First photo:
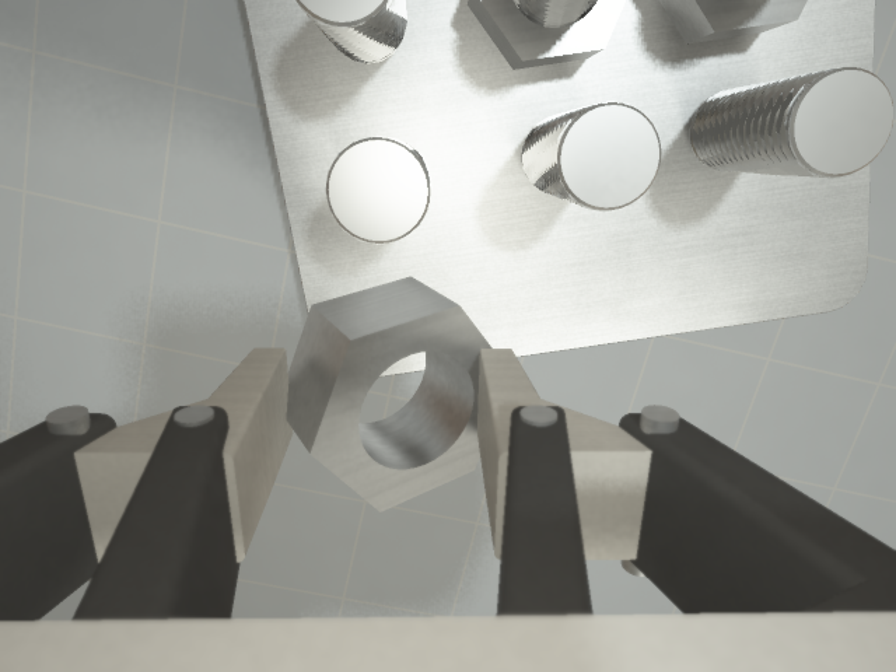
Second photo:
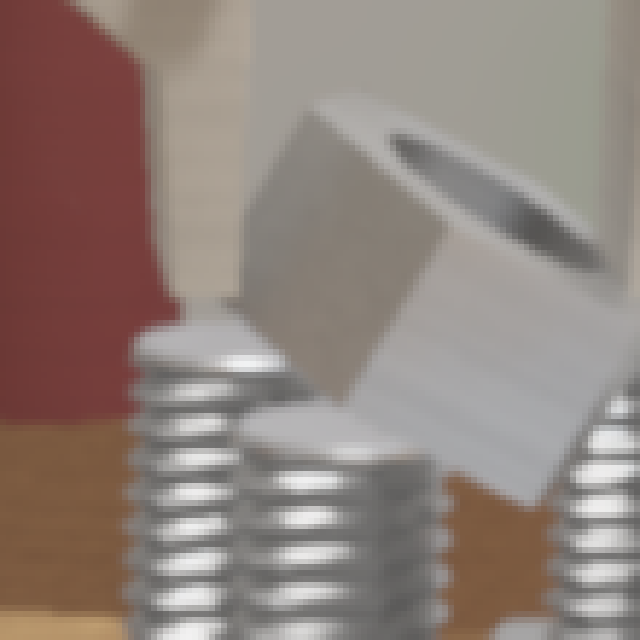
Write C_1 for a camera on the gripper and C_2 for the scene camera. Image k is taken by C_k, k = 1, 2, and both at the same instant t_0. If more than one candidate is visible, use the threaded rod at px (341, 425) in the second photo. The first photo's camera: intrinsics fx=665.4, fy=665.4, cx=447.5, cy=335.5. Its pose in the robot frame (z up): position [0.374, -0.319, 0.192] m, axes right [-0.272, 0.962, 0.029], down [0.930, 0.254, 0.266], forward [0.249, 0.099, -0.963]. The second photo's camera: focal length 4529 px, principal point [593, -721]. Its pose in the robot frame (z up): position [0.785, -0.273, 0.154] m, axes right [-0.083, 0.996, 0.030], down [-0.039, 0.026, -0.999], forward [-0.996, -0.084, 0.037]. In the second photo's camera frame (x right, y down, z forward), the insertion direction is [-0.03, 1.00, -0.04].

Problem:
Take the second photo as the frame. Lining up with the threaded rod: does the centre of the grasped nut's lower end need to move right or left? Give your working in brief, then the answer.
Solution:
Leading end at [389, 381], threaded rod at [341, 425]
Gap along the axis ≈ 10.3 mm
Pushed straight on, it lands at [385, 508]
Its miss has a component of 46.1 px right
Scale that way ≈ 11.76 px/mm
Offset = 46.1 / 11.76 = 3.9 mm
=> left
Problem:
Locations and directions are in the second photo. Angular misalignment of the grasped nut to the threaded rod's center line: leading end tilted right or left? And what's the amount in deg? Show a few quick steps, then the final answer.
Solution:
Leading end at [389, 381]
10 mm back along its center line: [452, 276]
If it were straight, that would be at [393, 258]
The difference has a component of 59.8 px right
At about 12.22 px/mm, that's 59.8 / 12.22 = 4.9 mm
Its tail end leans asin(4.9 / 10) = 29° that way, so its leading end points left
=> left, 29 degrees
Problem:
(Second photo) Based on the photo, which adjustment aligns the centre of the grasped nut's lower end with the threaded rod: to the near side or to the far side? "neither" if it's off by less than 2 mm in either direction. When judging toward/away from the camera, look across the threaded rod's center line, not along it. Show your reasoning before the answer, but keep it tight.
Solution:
Leading end at [389, 381], threaded rod at [341, 425]
Gap along the axis ≈ 10.3 mm
Pushed straight on, it lands at [385, 508]
Its miss has a component of 82.4 px to the near side
Scale that way ≈ 2.66 px/mm
Offset = 82.4 / 2.66 = 31.0 mm
=> far side
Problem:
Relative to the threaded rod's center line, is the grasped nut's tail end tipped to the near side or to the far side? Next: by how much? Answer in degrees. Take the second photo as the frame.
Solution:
near side, 3 degrees
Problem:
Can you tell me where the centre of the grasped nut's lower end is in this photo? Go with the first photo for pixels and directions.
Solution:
[375, 371]
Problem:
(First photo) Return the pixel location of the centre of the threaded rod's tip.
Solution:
[378, 191]
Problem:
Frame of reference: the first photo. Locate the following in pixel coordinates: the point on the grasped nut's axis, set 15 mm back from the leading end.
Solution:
[413, 406]
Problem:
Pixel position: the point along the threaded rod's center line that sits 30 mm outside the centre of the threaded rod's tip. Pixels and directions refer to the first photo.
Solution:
[362, 203]
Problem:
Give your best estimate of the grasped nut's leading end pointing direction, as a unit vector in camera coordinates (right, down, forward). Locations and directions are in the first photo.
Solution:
[-0.50, -0.34, 0.79]
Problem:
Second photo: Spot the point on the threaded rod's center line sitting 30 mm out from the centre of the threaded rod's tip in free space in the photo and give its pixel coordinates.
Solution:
[352, 84]
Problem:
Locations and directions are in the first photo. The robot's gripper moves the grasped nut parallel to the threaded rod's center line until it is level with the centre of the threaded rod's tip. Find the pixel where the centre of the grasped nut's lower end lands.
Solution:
[379, 354]
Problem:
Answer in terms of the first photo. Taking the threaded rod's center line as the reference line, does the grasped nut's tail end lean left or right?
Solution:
right
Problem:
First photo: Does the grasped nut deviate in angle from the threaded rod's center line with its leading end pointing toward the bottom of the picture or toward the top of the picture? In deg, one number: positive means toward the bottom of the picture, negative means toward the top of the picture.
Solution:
-7
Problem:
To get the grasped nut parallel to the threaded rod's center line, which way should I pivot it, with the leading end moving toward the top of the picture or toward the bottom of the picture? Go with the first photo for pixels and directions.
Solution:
down
